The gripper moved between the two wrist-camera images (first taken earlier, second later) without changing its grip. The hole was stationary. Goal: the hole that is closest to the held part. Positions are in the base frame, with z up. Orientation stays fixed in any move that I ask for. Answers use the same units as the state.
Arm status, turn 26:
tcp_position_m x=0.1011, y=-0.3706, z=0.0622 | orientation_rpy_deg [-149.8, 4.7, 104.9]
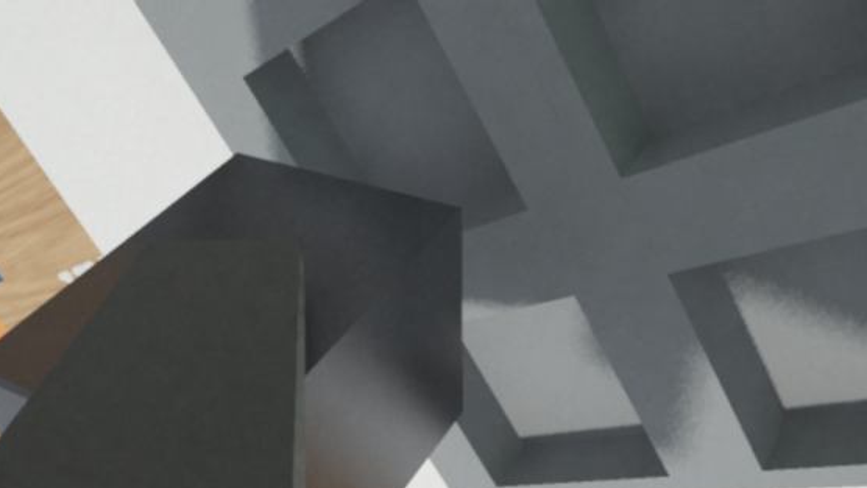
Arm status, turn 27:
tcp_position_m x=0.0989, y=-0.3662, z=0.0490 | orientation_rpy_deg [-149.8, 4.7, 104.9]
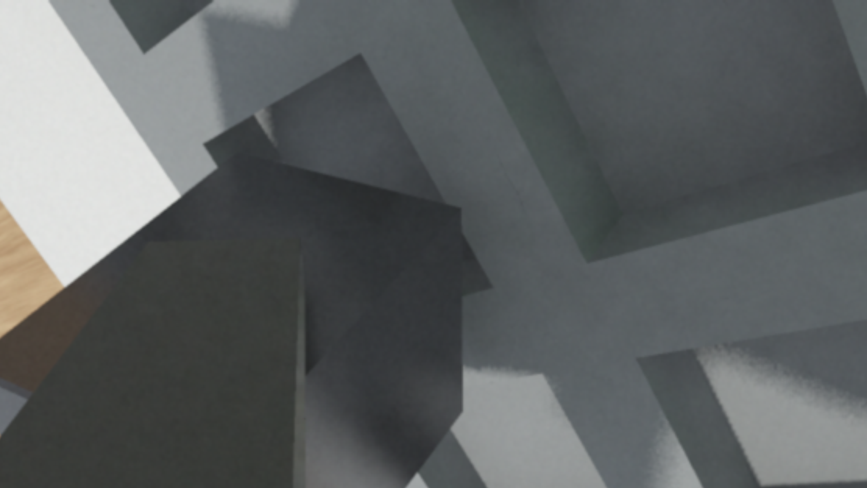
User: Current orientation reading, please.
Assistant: [-149.8, 4.7, 104.9]
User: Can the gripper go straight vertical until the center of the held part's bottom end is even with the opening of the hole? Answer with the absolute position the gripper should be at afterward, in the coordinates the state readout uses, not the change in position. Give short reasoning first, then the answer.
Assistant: Now at x=0.0989, y=-0.3662, z=0.0490
Move by x=0.0000, y=0.0000, z=-0.0071
x: 0.0989 + 0.0000 = 0.0989
y: -0.3662 + 0.0000 = -0.3662
z: 0.0490 - 0.0071 = 0.0419
=> x=0.0989, y=-0.3662, z=0.0419
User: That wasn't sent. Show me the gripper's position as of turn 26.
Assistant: x=0.1011, y=-0.3706, z=0.0622
